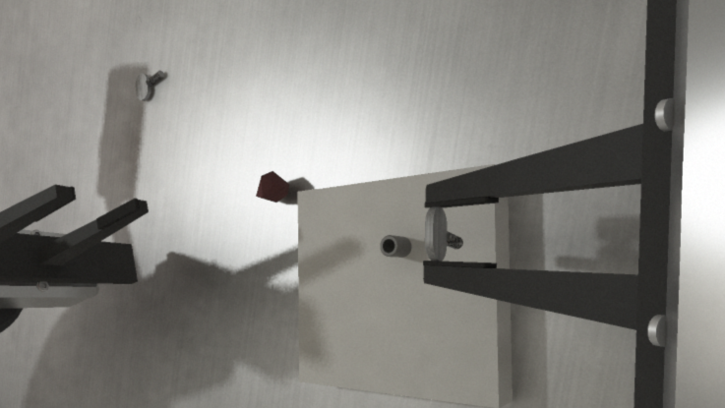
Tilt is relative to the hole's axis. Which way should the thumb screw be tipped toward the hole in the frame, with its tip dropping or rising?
rising

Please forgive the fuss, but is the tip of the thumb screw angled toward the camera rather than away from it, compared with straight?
No

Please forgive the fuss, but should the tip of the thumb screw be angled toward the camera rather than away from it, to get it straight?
Yes

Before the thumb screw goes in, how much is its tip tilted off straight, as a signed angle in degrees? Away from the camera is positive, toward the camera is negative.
+3°

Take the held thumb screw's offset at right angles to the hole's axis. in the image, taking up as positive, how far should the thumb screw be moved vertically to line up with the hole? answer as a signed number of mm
-3 mm

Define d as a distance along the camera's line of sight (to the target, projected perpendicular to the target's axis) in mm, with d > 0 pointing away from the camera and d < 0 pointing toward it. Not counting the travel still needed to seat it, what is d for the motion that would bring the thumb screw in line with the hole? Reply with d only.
26
